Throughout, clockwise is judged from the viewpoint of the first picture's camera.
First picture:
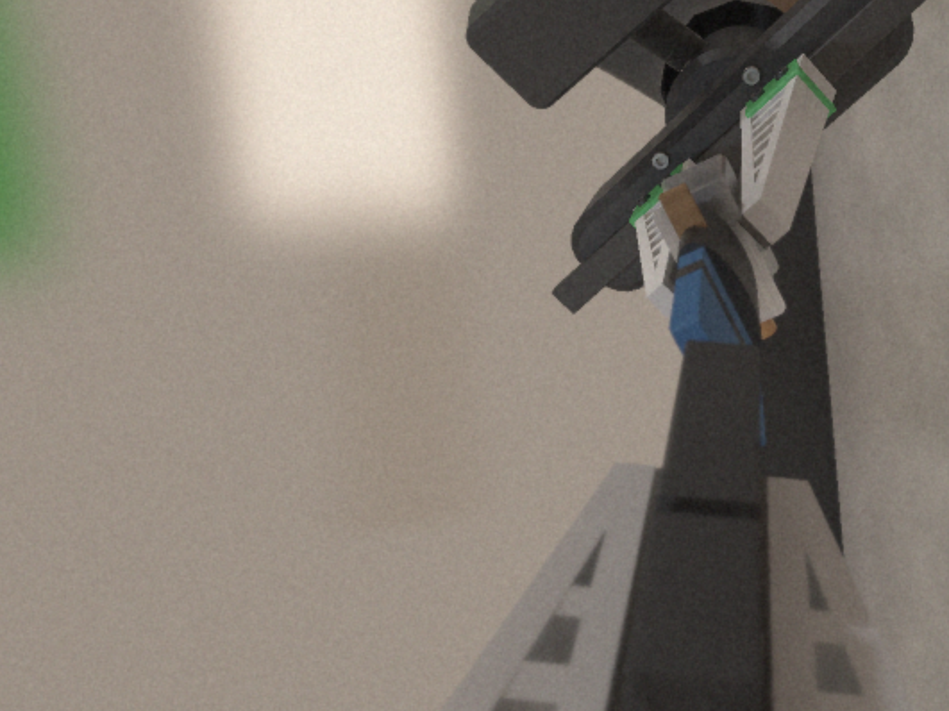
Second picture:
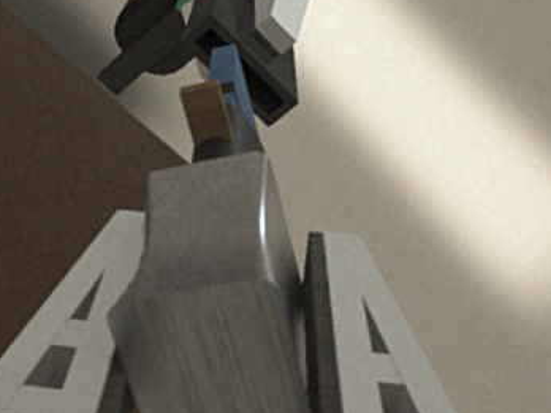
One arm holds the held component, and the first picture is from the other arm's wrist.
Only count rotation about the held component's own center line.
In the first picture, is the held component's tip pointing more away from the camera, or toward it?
Toward

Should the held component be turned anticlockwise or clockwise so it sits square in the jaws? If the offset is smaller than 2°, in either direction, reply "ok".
Anticlockwise
